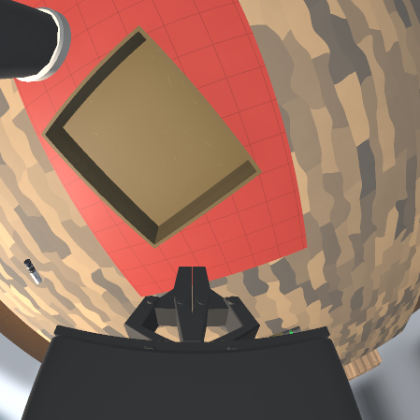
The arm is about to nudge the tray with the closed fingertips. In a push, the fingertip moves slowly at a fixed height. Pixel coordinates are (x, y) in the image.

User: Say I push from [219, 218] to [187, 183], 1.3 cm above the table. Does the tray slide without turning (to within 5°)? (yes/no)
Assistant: yes
